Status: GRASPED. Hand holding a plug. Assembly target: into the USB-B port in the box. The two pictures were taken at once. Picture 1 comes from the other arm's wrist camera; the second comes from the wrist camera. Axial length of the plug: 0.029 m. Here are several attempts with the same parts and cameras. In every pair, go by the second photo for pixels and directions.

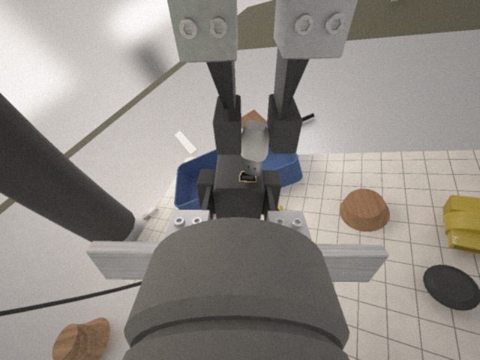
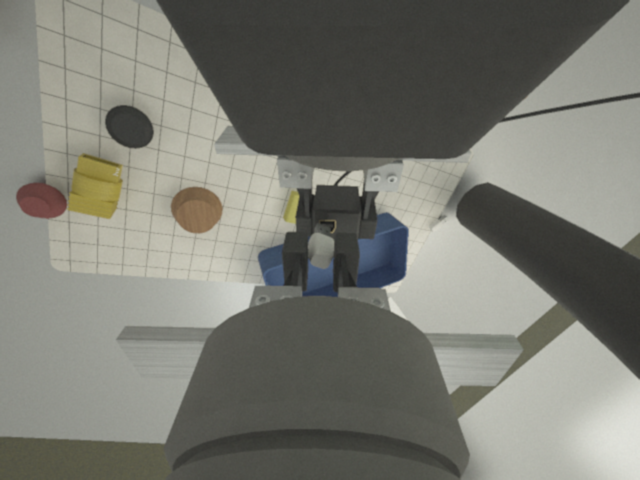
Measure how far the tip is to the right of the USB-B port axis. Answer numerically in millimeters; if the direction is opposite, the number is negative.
-3
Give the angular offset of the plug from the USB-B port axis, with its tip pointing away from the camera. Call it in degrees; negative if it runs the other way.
+3
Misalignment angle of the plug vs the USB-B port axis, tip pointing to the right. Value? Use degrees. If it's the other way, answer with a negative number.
-2
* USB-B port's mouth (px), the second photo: (327, 226)
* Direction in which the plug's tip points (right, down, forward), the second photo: [0.02, -0.55, 0.84]

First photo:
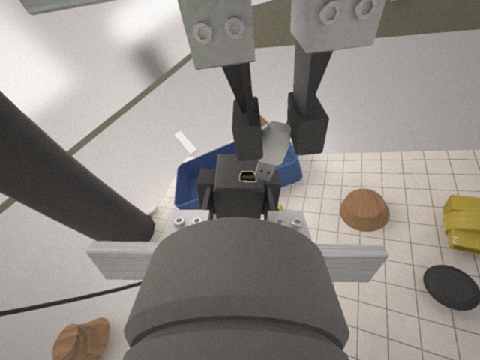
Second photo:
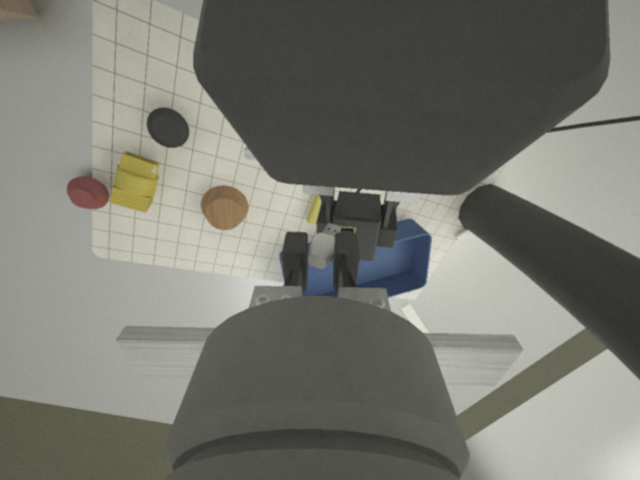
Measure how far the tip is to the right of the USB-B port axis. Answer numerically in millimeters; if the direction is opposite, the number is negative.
-8
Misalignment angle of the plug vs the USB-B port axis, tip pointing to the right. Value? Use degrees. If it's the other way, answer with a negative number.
+10
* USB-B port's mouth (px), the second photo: (346, 233)
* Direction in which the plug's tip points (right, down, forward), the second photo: [0.33, -0.55, 0.76]

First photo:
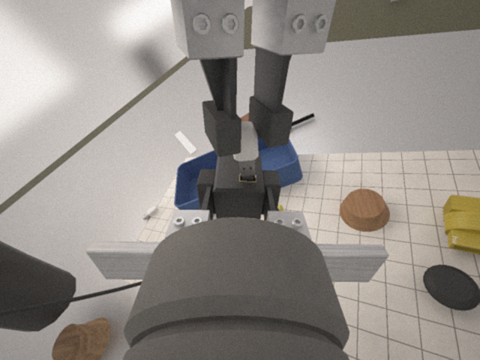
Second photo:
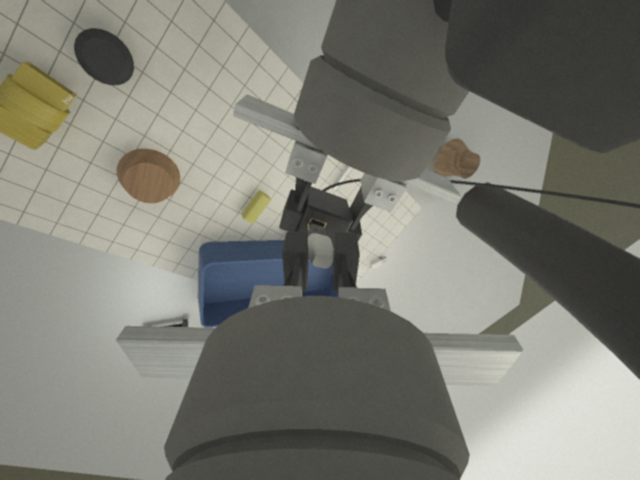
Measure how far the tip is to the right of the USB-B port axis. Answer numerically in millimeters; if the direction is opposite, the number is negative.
-1
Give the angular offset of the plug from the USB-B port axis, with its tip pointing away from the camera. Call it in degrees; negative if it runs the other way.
-3
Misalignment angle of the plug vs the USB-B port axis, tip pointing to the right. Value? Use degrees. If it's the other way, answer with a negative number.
-7
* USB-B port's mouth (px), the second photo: (316, 226)
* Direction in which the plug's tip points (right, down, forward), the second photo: [-0.14, -0.54, 0.83]
